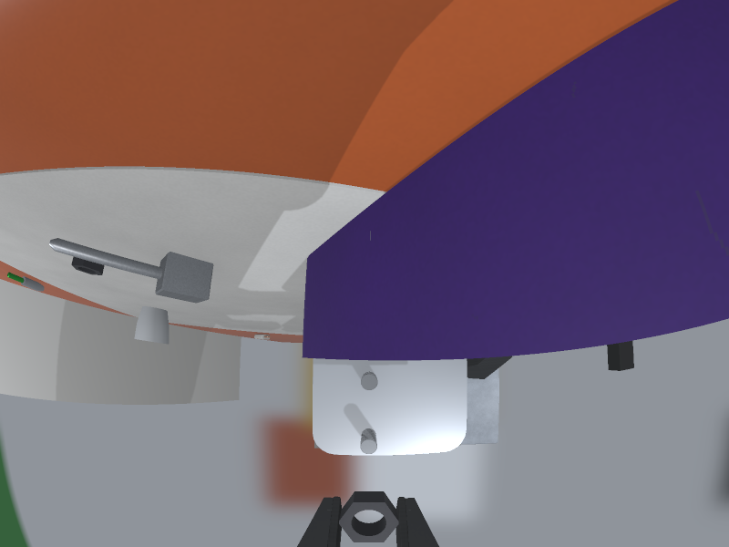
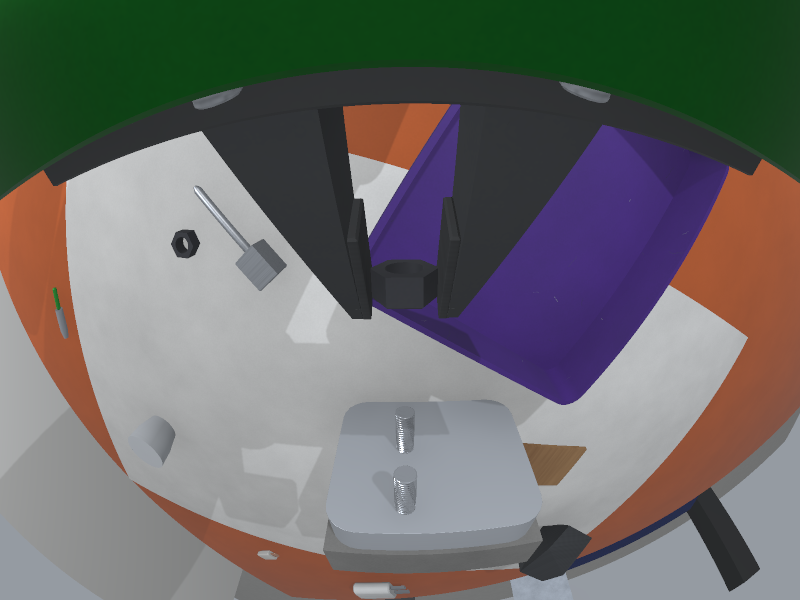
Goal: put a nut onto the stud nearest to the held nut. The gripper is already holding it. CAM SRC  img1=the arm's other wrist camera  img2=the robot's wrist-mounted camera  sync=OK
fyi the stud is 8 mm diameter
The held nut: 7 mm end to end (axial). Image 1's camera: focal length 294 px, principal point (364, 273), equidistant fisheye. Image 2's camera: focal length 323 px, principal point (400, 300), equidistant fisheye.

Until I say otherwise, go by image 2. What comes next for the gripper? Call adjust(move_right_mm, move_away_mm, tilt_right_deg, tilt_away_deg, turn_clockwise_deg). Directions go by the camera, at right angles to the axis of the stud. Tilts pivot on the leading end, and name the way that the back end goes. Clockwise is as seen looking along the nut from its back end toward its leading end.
adjust(0.0, -0.1, 0, 0, 0)
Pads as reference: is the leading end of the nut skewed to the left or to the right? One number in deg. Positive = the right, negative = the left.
0
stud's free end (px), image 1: (368, 446)
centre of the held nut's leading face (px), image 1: (369, 510)
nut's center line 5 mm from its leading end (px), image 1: (368, 519)
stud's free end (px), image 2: (405, 474)
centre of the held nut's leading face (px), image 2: (404, 297)
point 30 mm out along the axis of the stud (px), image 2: (405, 408)
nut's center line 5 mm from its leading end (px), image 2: (404, 275)
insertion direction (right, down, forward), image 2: [0.01, 0.92, 0.39]
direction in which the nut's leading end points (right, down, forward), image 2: [0.02, 0.92, 0.39]
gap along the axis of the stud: 62.1 mm
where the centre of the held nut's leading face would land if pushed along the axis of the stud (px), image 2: (405, 473)
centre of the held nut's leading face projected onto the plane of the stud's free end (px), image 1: (368, 446)
